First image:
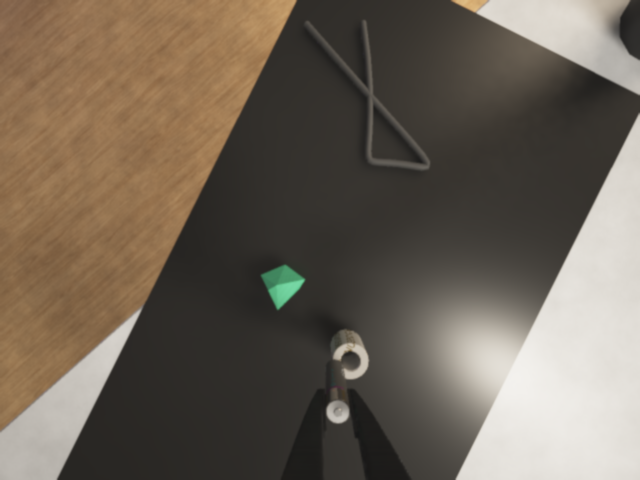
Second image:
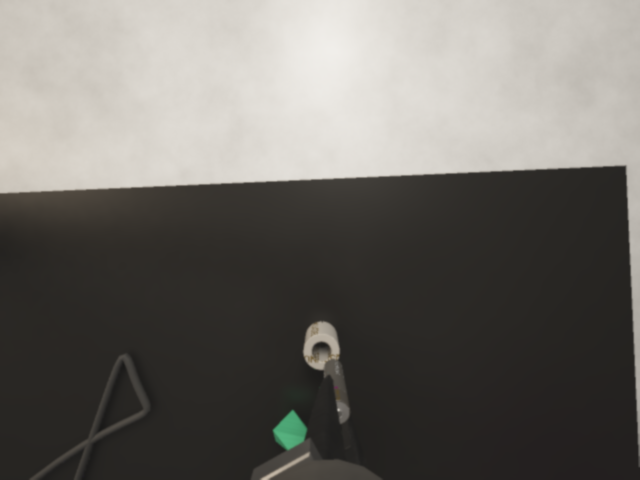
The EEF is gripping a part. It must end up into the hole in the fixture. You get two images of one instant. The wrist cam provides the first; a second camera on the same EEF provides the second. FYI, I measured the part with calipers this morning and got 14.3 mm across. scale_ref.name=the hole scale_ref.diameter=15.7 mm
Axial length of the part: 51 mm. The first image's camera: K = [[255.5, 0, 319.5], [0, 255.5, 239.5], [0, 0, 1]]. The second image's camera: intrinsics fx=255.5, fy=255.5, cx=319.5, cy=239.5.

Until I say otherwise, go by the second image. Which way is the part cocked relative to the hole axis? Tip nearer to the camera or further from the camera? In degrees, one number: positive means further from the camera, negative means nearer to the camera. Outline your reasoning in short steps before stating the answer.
Tip at (332,367)
30 mm back along its center line: (335,391)
If it were straight, that would be at (335,390)
The difference has a component of 0.8 px further from the camera
At about 1.53 px/mm, that's 0.8 / 1.53 = 0.5 mm
Its tail end leans asin(0.5 / 30) = 1° that way, so its tip points nearer to the camera
So: -1

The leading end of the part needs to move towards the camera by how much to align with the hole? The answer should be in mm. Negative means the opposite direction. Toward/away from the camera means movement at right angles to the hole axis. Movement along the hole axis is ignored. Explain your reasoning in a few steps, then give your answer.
The second image: tip at (332,367), hole at (321,352)
The first image: tip at (334,368), hole at (350,361)
Let g be the gap along the axis, d the offset away from the second image's camera, and s the offset to the right in the second image
s ≈ 8.0 mm
In the second image it looks 11.3 mm out along the axis: 0.4 g + 0.91 d - 0.04 s = 11.3
In the first image it looks 2.0 mm out along the axis: 0.44 g - 0.57 d + 0.69 s = 2.0
Solving: g = 5.4 mm, d = 10.4 mm
So: 10.4

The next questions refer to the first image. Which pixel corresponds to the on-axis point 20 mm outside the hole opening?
(353,374)

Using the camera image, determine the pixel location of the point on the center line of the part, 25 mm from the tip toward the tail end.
(336,386)

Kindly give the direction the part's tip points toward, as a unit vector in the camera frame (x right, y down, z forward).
[0.02, 0.00, 1.00]

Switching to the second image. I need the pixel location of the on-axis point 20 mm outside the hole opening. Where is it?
(321,364)

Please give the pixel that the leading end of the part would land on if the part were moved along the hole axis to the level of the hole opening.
(332,364)

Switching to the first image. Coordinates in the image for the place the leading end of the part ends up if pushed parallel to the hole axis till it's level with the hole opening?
(334,364)
